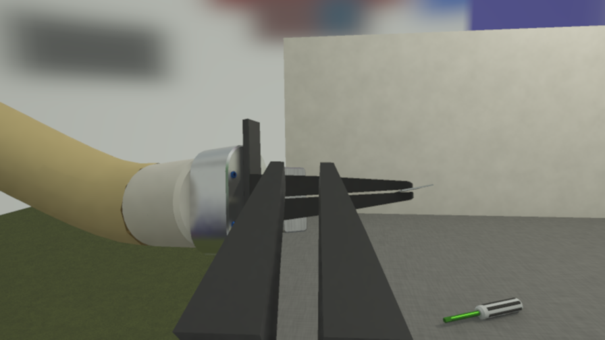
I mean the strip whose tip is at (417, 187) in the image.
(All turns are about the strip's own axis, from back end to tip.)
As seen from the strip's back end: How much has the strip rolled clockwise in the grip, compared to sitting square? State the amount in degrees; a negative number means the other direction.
8
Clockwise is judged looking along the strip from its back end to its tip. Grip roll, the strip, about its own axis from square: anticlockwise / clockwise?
Clockwise
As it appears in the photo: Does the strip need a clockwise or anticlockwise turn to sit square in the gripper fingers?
Clockwise
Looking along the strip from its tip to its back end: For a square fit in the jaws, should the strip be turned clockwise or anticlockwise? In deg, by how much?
8° clockwise
